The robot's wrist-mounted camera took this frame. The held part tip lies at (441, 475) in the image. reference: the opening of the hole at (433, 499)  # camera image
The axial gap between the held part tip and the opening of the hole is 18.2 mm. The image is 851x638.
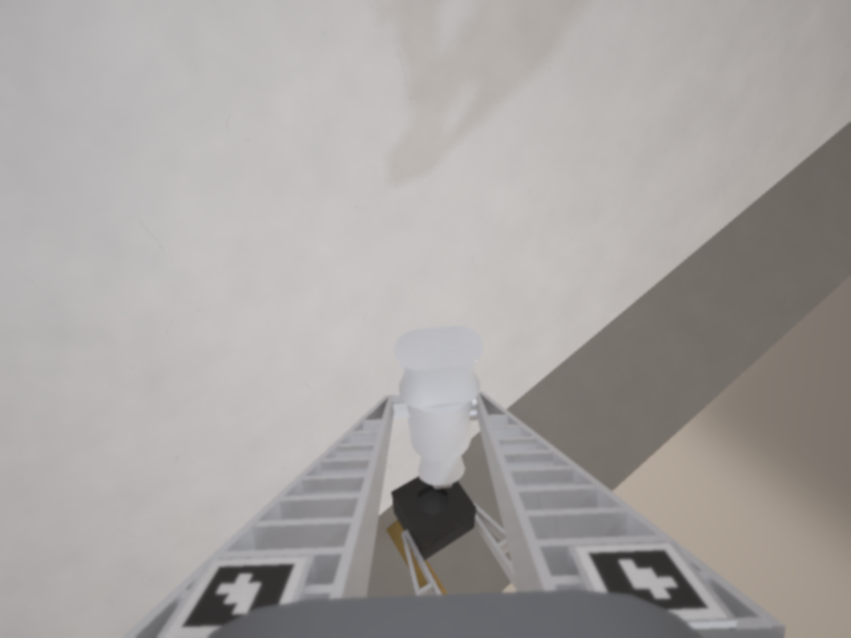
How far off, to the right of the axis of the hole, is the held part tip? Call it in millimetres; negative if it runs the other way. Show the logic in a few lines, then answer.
Tip at (441, 475), hole at (433, 499)
Gap along the axis ≈ 18.2 mm
Pushed straight in, it lands at (441, 495)
Its miss has a component of 7.8 px to the right
Scale that way ≈ 2.18 px/mm
Offset = 7.8 / 2.18 = 3.6 mm
So: 3.6
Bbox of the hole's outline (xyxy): [418, 484, 448, 515]
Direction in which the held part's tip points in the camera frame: [0.03, 0.71, 0.70]
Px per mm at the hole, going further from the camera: 2.1
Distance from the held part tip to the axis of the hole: 4.2 mm
